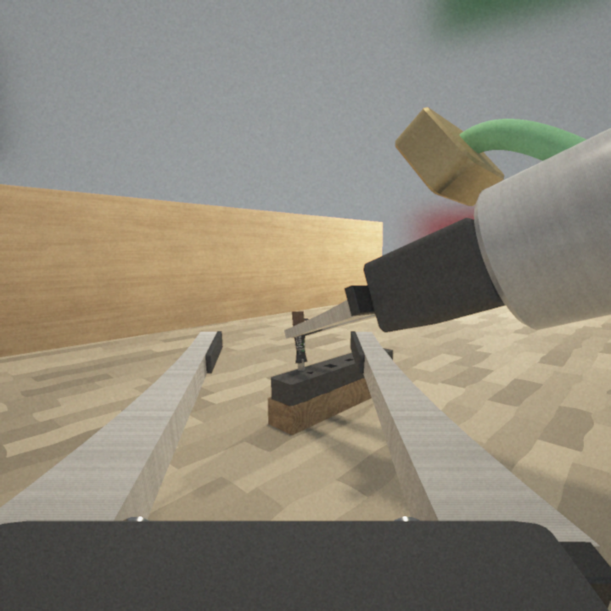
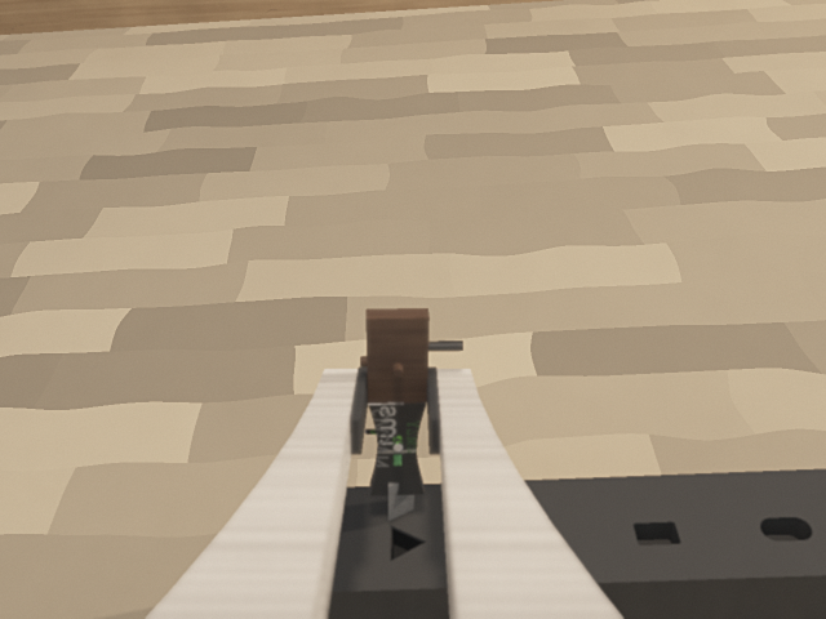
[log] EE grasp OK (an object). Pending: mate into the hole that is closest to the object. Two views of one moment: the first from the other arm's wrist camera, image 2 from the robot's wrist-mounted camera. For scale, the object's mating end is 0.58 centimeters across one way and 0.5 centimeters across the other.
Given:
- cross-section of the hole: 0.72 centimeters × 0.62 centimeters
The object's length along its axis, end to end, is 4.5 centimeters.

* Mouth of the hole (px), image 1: x=309, y=372
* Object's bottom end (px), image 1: x=302, y=370
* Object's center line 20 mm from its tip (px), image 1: x=300, y=344
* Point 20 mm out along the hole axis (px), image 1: x=309, y=346
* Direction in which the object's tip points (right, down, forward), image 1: [0.07, 1.00, -0.04]
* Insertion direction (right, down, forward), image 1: [0.01, 0.99, 0.12]
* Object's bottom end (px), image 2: x=396, y=510
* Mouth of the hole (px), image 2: x=402, y=542
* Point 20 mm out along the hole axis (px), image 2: x=394, y=476
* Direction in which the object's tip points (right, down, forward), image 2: [-0.01, 0.86, 0.51]
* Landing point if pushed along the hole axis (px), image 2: x=397, y=511
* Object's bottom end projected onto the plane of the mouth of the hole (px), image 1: x=302, y=370
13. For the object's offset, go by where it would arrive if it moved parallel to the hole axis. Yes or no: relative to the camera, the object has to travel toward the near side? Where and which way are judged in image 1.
Yes
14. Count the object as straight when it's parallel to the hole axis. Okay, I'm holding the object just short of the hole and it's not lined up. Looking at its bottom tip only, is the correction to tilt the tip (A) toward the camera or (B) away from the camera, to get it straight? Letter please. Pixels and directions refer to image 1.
B
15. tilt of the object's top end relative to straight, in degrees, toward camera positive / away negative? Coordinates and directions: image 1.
-9°
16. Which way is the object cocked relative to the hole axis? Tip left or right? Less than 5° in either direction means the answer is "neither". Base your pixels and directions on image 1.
neither
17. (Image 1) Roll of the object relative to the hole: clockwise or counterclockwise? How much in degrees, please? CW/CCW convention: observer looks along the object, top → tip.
3° counterclockwise
